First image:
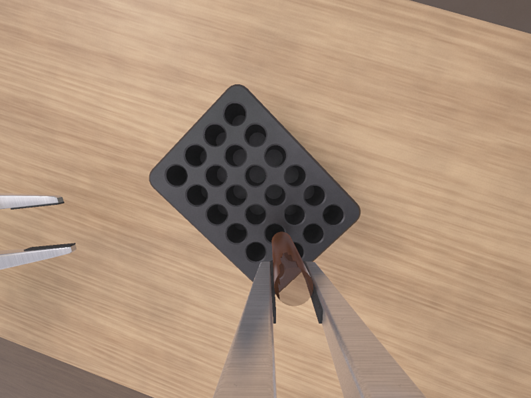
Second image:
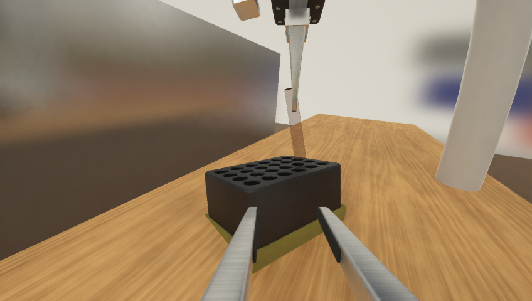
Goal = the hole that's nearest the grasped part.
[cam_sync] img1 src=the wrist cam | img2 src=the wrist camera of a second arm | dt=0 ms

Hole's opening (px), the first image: [275, 234]
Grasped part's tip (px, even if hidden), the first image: [281, 240]
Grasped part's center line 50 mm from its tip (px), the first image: [285, 257]
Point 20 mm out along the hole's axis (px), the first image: [276, 241]
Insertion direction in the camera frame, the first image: [0.01, -0.13, 0.99]
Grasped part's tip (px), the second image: [300, 160]
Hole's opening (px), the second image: [297, 164]
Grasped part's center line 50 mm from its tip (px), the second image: [295, 122]
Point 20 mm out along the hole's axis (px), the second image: [297, 148]
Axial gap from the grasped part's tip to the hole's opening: 3.4 mm
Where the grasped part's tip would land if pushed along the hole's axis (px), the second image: [300, 163]
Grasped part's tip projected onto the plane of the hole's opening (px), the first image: [281, 238]
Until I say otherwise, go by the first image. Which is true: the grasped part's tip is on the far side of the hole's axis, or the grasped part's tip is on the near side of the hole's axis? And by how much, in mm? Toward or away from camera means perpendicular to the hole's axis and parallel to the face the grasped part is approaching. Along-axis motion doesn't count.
Far side, 4.5 mm
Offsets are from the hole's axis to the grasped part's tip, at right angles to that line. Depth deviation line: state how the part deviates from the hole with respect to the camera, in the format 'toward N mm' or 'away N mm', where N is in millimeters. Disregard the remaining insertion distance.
away 4.5 mm
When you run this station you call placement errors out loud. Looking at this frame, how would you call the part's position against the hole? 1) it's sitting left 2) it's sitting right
2
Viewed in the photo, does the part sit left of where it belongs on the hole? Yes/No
No
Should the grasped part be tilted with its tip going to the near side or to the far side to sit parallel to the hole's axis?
Near side
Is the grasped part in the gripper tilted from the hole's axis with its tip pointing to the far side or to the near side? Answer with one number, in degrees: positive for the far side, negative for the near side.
6
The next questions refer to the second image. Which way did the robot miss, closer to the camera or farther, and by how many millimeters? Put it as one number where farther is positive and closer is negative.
+4.9 mm
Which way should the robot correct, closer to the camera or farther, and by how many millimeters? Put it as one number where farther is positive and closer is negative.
-4.9 mm
